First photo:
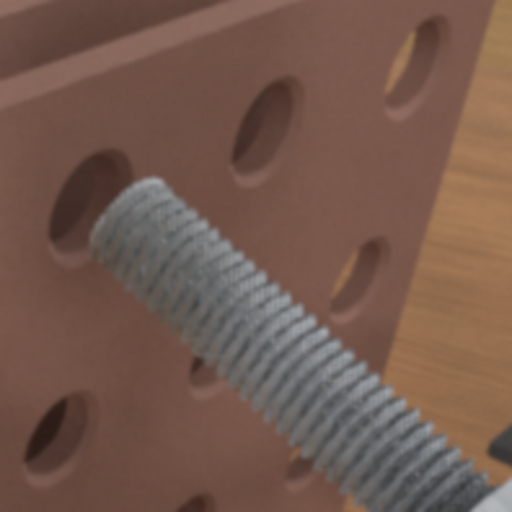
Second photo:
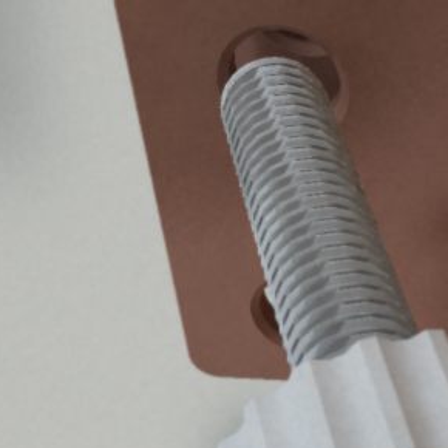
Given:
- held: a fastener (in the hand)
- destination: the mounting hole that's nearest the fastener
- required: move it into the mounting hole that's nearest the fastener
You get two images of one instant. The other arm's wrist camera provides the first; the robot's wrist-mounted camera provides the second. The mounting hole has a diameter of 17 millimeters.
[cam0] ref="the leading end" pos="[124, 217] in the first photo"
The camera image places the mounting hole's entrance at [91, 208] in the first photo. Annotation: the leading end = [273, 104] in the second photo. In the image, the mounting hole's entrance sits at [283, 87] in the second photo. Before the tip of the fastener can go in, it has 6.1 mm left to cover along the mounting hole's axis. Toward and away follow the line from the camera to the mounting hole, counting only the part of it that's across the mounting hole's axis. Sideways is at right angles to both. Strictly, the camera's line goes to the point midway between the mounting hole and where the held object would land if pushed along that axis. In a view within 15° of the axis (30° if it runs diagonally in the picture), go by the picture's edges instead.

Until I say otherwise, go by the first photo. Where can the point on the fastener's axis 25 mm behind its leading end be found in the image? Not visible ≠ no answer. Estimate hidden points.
[234, 318]
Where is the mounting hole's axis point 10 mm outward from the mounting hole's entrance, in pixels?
[138, 230]
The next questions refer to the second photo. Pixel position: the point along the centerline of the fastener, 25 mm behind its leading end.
[307, 205]
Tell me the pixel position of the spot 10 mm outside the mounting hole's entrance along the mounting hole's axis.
[274, 124]
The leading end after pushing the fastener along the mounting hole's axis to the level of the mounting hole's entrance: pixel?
[279, 82]
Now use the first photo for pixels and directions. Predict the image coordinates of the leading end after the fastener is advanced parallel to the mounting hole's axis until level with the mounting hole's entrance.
[95, 204]
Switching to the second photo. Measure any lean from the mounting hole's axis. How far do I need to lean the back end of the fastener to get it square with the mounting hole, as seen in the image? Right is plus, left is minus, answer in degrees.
-17.5°
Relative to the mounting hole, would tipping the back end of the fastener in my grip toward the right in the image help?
No
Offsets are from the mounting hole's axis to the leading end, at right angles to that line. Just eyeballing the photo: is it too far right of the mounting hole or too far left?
It's too far left.
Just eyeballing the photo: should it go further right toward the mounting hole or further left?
It should go further right.
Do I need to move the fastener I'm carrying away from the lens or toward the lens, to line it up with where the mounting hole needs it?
I need to move it away from the lens.
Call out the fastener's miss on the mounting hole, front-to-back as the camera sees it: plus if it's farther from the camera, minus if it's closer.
-0.7 mm
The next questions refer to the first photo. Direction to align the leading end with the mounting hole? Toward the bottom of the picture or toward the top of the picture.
down
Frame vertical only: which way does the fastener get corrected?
Toward the bottom
